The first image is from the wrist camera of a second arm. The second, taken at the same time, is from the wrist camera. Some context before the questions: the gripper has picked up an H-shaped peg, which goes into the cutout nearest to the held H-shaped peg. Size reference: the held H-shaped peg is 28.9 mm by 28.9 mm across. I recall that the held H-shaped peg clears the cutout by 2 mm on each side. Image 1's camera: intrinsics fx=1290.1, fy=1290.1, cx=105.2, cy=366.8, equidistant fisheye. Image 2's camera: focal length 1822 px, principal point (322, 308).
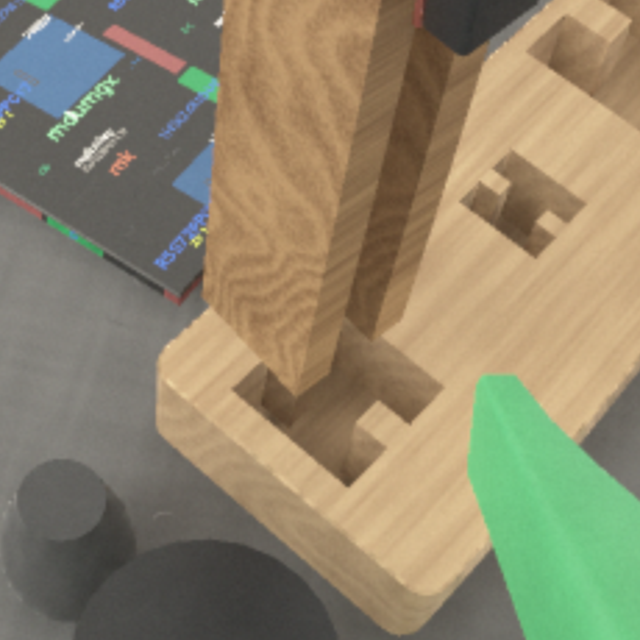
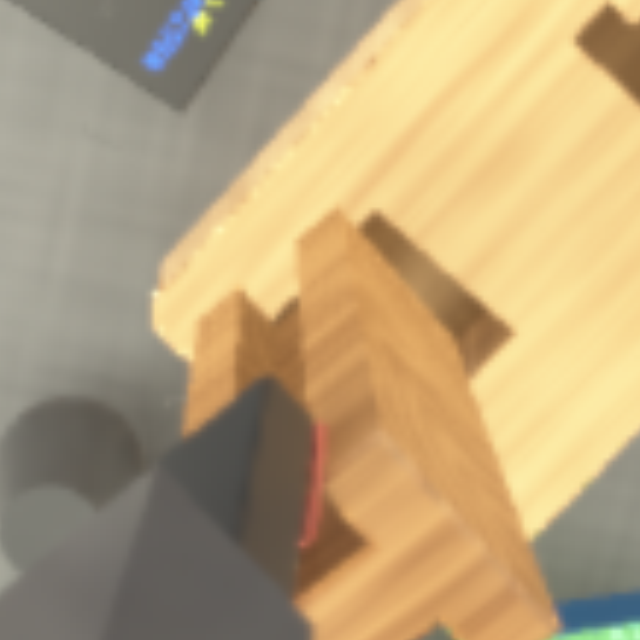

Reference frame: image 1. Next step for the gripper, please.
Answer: Twist the H-shaped peg 8° anticlockwise, as seen from its back end. Shift the H-shaped peg 1.15 cm to the right and 0.48 cm nearer to the camera. Then slide it straight in.
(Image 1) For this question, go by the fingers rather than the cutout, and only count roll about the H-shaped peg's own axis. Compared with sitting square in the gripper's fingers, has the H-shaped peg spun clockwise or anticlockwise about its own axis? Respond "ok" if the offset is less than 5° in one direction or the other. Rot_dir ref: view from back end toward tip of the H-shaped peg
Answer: ok
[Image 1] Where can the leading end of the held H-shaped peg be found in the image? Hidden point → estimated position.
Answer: (301, 310)
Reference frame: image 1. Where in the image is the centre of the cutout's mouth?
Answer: (339, 388)
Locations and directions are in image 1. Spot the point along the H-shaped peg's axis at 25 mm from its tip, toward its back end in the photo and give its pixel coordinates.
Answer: (316, 239)
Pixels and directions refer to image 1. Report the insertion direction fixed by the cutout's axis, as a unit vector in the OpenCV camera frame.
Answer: [0.02, 0.49, 0.87]
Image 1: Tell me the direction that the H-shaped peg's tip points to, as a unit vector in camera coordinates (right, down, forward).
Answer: [0.02, 0.49, 0.87]
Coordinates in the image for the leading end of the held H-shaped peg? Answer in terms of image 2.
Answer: (325, 328)
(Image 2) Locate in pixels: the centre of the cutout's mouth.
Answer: (380, 340)
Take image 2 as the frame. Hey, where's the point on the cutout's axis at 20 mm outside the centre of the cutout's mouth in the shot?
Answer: (388, 374)
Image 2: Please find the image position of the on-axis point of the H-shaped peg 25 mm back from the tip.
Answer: (331, 373)
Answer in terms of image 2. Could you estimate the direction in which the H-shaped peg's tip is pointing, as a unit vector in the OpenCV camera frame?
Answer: [-0.03, -0.26, 0.97]
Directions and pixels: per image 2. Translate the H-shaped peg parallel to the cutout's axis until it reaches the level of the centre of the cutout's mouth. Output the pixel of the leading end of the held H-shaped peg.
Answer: (322, 299)
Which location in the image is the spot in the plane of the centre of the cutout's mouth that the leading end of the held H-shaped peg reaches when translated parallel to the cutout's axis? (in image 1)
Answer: (292, 356)
